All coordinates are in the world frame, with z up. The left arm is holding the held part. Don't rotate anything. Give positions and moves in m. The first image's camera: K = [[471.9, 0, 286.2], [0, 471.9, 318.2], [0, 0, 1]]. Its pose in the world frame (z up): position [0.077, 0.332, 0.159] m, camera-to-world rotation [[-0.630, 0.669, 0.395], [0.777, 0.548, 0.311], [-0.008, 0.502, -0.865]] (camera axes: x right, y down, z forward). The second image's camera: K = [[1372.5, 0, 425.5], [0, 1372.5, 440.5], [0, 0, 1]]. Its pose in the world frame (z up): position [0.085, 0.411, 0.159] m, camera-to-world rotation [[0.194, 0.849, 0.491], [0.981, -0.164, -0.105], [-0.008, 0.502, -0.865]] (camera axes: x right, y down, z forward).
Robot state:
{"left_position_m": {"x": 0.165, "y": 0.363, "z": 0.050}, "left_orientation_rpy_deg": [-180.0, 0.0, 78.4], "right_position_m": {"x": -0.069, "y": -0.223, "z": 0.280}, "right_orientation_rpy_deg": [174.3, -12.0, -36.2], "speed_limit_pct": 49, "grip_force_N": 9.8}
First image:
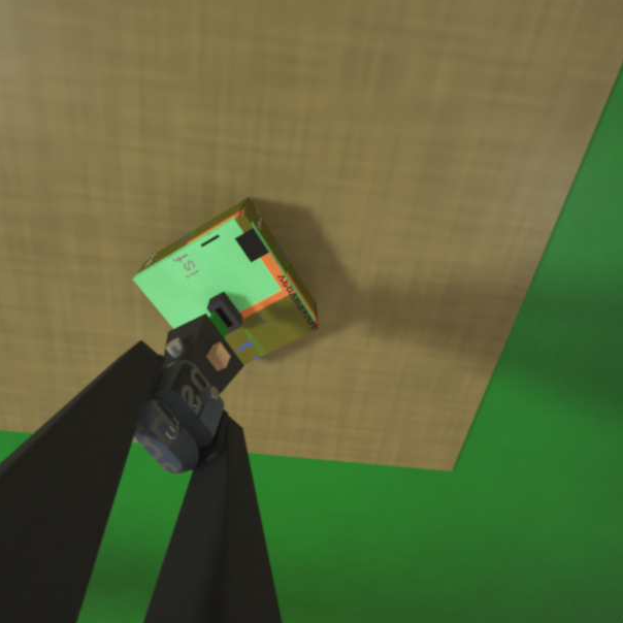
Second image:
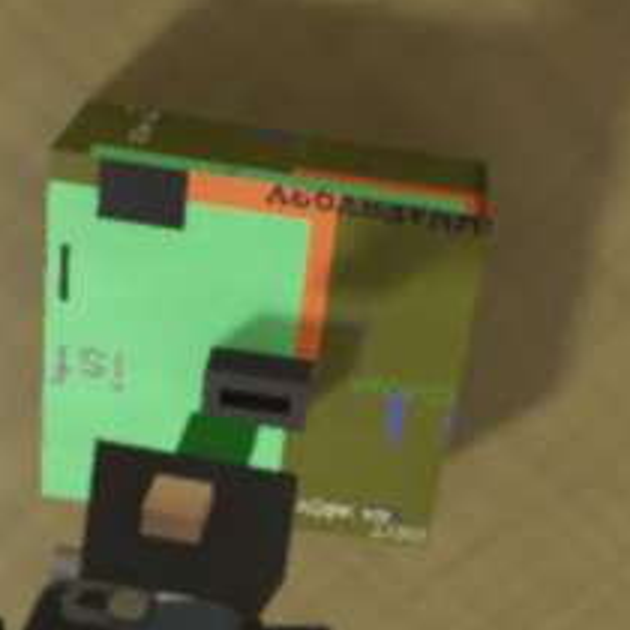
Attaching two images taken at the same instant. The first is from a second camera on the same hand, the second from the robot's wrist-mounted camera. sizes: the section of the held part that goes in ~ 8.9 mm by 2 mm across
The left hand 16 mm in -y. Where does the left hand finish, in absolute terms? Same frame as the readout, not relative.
{"x": 0.165, "y": 0.347, "z": 0.050}
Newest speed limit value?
49%
